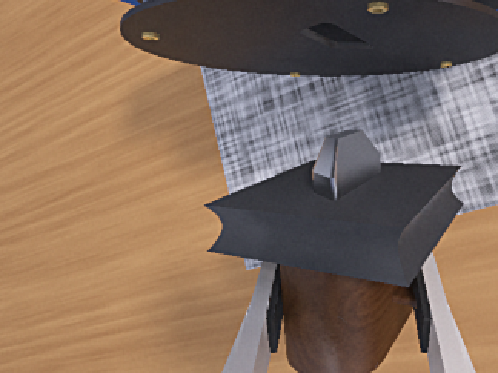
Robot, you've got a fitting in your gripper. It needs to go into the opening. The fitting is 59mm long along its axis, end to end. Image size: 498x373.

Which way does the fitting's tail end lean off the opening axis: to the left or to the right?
Right

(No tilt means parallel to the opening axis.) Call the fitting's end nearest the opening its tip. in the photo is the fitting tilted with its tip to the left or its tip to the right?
left

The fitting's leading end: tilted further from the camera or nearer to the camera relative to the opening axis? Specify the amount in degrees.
8.9° nearer

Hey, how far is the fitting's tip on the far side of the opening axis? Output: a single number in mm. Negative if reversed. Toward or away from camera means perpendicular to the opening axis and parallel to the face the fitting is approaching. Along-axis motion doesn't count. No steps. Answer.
5.7

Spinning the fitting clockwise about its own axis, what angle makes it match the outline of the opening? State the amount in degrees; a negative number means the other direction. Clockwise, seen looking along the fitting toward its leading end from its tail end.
3.6

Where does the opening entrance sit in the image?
[336, 38]

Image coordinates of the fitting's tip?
[342, 133]

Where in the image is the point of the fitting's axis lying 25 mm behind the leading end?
[347, 215]

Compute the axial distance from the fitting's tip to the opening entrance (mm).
27.7

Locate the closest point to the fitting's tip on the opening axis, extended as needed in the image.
[335, 133]

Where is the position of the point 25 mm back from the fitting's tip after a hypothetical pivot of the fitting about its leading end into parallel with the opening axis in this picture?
[342, 219]

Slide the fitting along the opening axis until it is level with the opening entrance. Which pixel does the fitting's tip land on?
[342, 43]

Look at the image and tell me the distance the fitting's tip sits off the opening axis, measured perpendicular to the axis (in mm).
6.0
